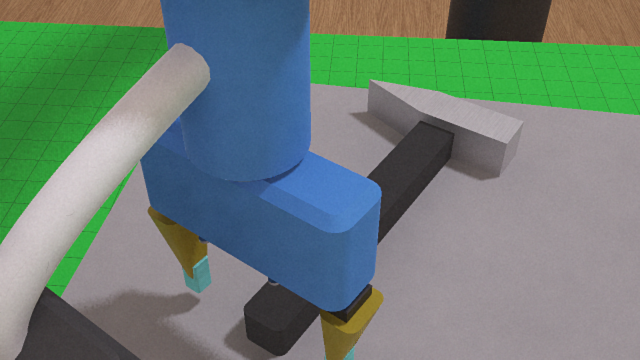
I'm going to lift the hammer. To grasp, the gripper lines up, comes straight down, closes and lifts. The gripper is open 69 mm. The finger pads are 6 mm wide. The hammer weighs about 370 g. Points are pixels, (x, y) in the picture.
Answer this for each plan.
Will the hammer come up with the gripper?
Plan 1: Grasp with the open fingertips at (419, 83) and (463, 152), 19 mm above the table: Yes
